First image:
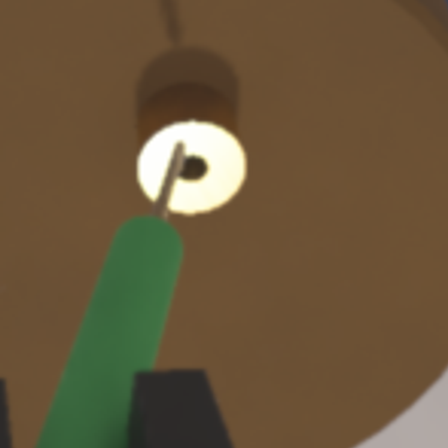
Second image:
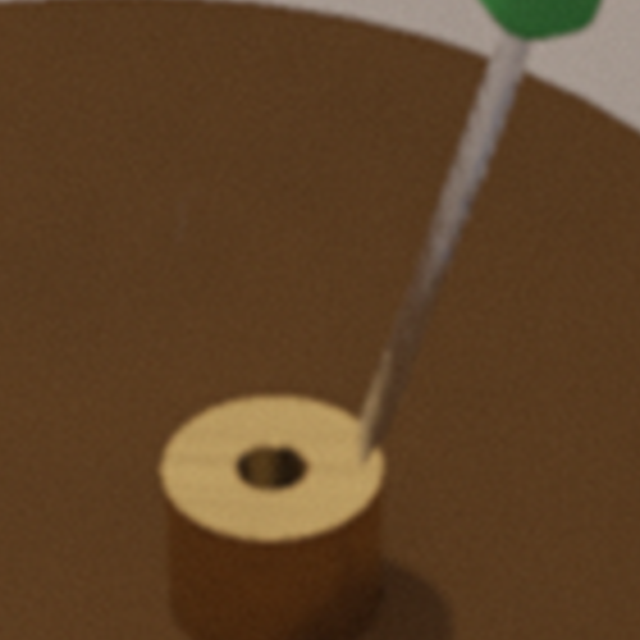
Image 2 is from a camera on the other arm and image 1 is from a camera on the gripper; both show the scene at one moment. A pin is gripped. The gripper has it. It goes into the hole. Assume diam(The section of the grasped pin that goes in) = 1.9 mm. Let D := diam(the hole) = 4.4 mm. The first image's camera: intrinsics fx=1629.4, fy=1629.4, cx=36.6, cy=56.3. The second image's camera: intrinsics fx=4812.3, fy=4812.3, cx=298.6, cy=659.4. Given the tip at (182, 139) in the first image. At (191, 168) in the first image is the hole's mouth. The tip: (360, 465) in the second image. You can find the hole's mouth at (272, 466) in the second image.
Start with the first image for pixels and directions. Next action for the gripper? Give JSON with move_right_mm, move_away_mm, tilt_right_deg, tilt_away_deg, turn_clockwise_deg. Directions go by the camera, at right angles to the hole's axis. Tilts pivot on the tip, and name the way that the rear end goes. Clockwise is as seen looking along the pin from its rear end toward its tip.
{"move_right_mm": 0.7, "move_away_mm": 5.7, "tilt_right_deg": 8, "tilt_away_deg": 14, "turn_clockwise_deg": 0}
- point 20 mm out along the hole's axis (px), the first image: (203, 261)
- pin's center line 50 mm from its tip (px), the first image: (128, 307)
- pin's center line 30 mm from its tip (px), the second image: (504, 71)
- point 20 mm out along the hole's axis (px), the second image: (265, 204)
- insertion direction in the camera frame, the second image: [0.02, 0.74, 0.68]
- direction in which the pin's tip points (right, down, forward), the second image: [-0.26, 0.71, 0.65]
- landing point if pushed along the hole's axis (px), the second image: (360, 488)
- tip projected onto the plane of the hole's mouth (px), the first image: (181, 131)
